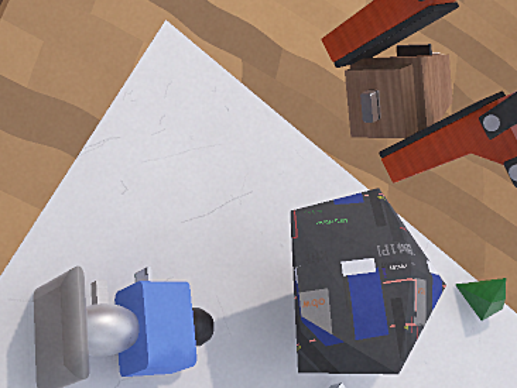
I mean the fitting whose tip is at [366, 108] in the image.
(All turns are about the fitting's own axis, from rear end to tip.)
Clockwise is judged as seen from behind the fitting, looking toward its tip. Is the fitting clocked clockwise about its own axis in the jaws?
No

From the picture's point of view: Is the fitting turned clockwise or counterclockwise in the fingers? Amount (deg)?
26° clockwise

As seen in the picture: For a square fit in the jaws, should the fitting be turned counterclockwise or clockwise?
Counterclockwise
